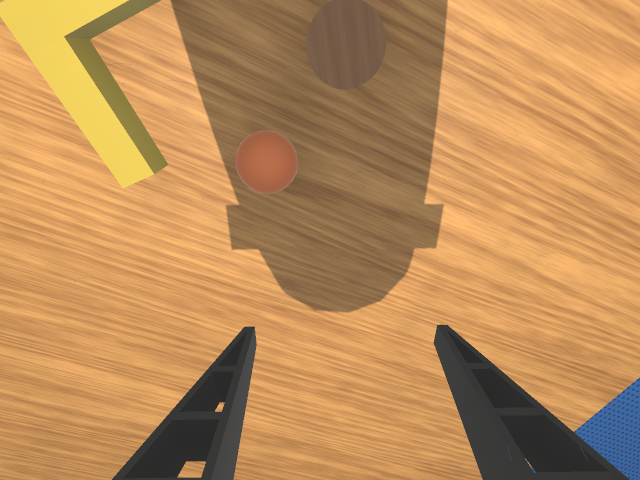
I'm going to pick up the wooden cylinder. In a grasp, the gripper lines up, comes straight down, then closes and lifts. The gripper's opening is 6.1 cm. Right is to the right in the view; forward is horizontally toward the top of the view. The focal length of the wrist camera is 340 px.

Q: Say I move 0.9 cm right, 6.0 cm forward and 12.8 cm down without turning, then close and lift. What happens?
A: The fingers miss it, and close on air.
